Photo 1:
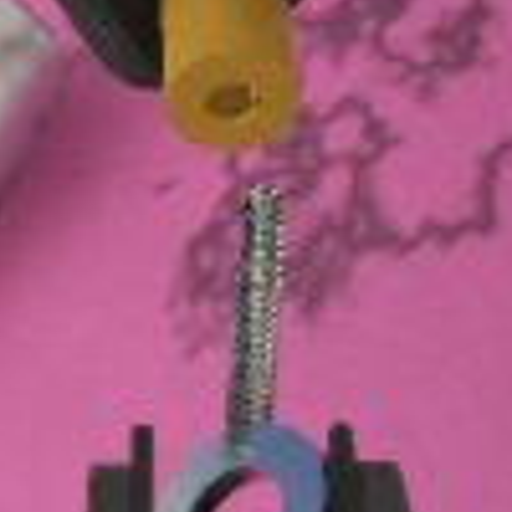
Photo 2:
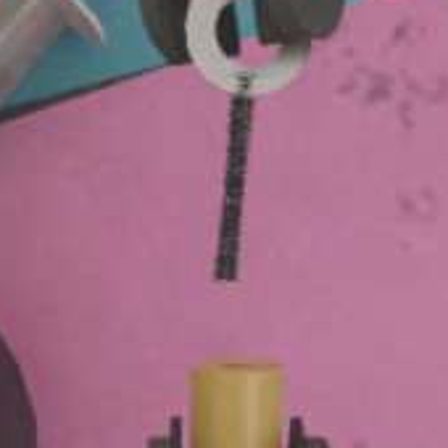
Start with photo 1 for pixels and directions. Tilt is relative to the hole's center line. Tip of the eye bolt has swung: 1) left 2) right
2

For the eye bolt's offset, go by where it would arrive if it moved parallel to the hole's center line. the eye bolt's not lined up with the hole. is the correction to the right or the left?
to the left

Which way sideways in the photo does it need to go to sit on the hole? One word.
left

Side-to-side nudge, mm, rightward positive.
-3 mm
